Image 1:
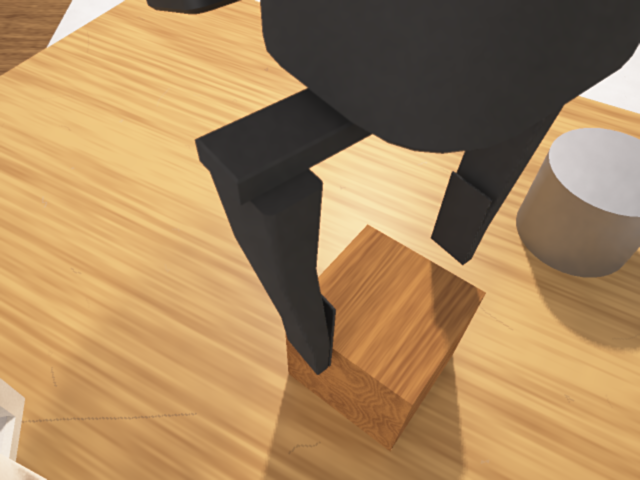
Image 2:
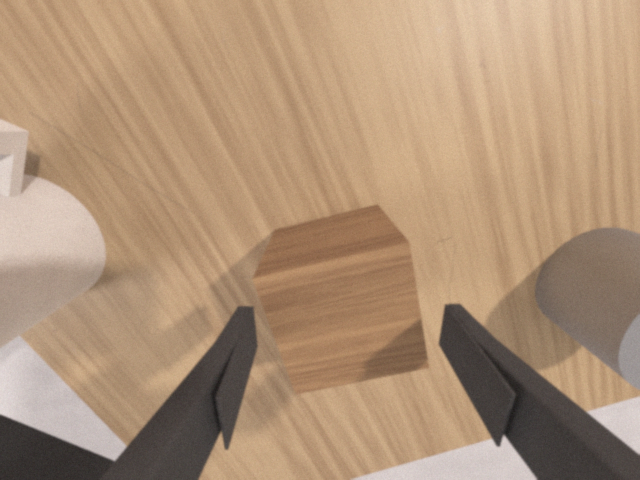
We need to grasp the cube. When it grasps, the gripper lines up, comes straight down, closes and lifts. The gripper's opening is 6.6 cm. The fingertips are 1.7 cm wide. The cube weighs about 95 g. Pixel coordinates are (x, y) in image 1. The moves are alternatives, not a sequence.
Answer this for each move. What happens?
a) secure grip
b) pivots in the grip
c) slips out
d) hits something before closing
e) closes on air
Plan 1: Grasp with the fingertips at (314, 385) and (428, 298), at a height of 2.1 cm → a
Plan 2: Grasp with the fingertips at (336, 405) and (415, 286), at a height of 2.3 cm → a
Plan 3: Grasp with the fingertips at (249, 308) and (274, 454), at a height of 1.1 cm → e
